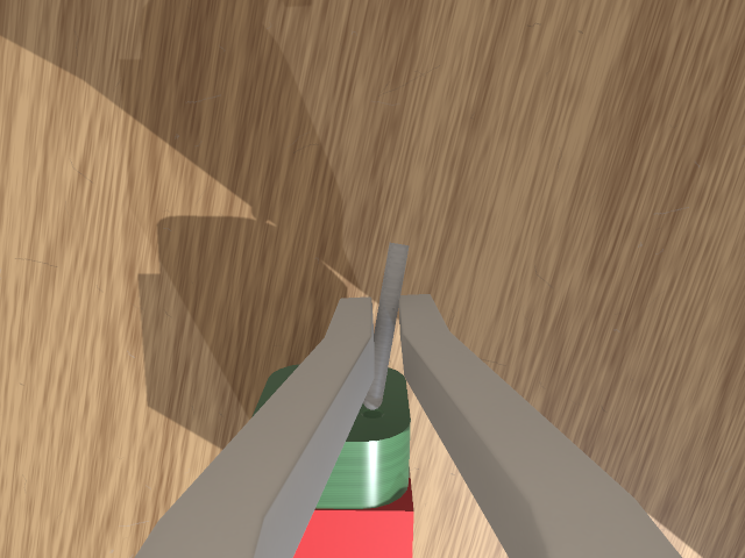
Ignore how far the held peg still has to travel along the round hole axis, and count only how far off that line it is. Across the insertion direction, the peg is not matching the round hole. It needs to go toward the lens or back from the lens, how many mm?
Back from the lens, 6.0 mm.
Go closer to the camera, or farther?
Farther.
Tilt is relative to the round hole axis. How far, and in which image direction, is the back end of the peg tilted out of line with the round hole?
8.7° to the right
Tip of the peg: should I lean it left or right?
Right.
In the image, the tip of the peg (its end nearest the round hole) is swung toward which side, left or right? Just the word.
left
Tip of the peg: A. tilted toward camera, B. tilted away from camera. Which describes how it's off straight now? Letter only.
A
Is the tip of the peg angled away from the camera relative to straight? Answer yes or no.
no
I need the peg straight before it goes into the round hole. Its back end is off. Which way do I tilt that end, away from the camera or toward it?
Toward the camera.
